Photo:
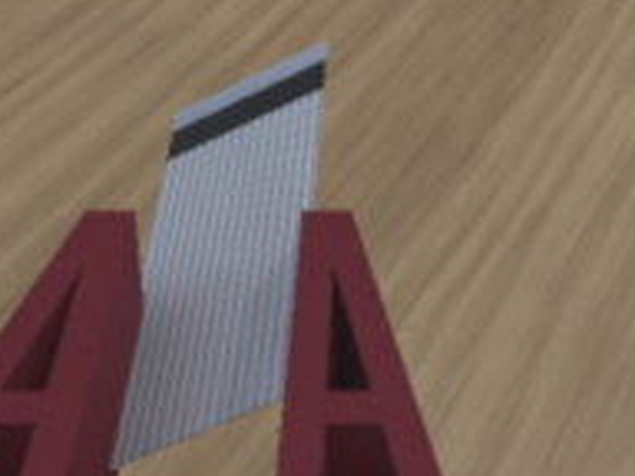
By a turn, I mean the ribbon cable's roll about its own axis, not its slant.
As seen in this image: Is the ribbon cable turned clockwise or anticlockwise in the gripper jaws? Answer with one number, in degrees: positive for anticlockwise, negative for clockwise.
29.5
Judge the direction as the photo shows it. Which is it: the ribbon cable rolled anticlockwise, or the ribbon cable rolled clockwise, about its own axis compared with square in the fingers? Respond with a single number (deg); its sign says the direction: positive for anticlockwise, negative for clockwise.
29.5
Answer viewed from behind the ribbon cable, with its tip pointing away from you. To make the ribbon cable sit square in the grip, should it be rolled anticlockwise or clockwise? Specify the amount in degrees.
29.5° clockwise
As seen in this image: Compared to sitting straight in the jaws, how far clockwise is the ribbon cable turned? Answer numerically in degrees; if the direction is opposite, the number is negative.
-29.5
